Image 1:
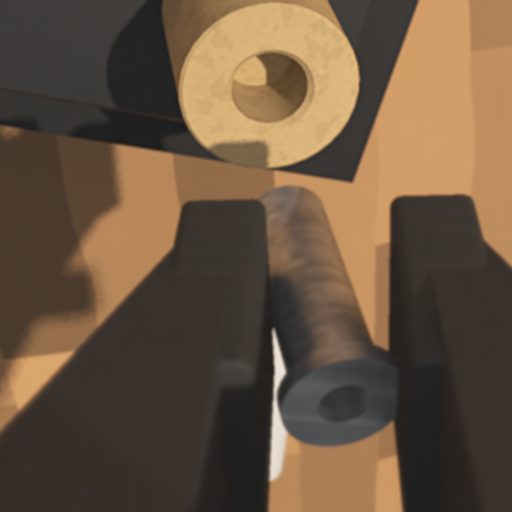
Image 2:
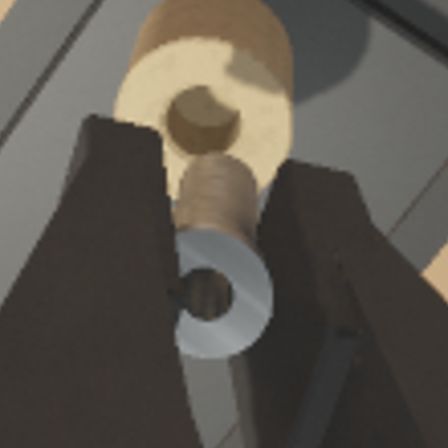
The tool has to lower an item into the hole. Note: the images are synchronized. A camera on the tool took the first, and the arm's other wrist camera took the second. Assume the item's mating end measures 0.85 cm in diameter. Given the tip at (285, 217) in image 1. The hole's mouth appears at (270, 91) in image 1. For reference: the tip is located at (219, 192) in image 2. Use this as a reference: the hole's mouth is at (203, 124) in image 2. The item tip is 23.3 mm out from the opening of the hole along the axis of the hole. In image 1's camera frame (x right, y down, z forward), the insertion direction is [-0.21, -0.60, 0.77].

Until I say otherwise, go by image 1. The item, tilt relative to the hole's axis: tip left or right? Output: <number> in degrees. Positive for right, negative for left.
0
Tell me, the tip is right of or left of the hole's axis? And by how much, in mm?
3.0 mm left
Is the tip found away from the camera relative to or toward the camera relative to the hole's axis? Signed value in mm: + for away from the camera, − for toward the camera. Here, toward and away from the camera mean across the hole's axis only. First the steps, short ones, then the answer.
Image 1: tip at (285, 217), hole at (270, 91)
Image 2: tip at (219, 192), hole at (203, 124)
Let g be the gap along the axis, d the offset away from image 1's camera, and s the offset to the right in image 1
s ≈ -3.0 mm
In image 1 it looks 12.8 mm out along the axis: 0.48 g + 0.88 d + 0.02 s = 12.8
In image 2 it looks 6.7 mm out along the axis: 0.37 g - 0.92 d + 0.1 s = 6.7
Solving: g = 23.5 mm, d = 1.8 mm
So: +1.8
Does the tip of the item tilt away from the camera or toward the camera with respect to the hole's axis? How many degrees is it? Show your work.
If it were straight, the item would be seen about 35° from end-on
It's seen about 40° from end-on
Its rear end leans 40 - 35 = 5° away from the camera, so its tip points toward the camera
So: 5° toward
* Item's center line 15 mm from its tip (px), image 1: (316, 315)
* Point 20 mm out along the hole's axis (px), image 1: (301, 177)
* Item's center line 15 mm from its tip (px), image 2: (212, 244)
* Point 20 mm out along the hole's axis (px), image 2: (192, 193)
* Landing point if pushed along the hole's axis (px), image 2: (228, 111)
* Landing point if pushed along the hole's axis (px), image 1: (252, 112)
